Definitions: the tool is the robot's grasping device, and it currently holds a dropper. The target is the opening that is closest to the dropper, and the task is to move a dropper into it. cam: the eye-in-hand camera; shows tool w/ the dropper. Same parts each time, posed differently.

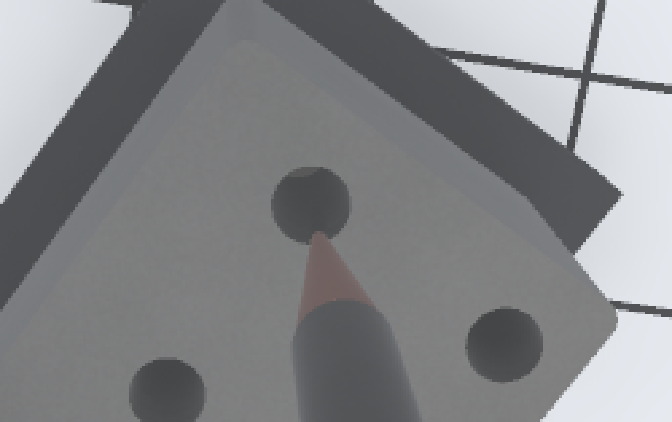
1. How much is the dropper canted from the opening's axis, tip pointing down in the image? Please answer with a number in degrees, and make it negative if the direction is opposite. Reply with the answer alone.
0
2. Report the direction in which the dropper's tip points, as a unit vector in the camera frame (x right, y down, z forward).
[0.00, -0.27, 0.96]
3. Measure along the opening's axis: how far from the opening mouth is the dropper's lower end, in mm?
Unclear from nearly end-on: probably 9 to 34 mm. A look from the side would help.

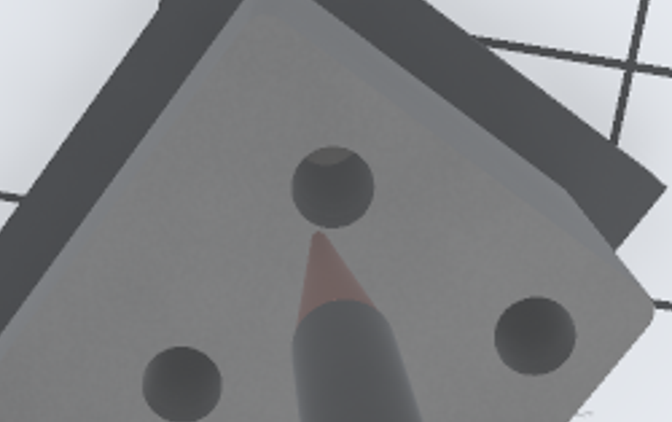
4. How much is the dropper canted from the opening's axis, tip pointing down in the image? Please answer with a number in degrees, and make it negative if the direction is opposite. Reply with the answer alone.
-1
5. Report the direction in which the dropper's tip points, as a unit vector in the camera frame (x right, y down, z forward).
[0.00, -0.27, 0.96]
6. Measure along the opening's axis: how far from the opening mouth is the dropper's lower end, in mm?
Unclear from nearly end-on: probably 1 to 25 mm. A look from the side would help.

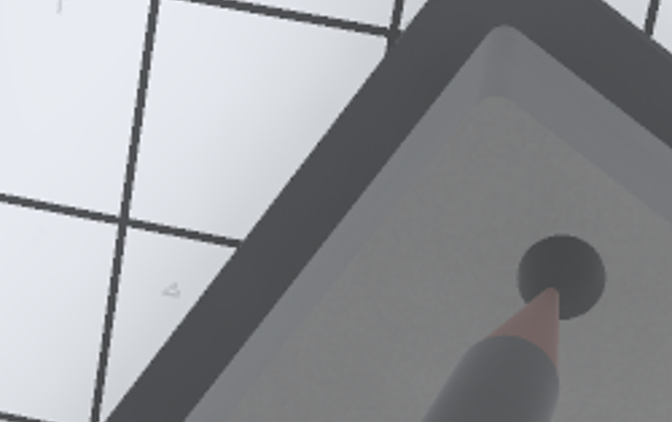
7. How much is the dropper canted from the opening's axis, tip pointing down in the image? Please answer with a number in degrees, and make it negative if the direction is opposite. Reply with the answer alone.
4
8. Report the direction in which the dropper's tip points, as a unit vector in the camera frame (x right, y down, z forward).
[0.26, -0.20, 0.94]
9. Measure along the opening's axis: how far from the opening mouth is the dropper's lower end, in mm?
Unclear from nearly end-on: probably 0 to 13 mm. A look from the side would help.
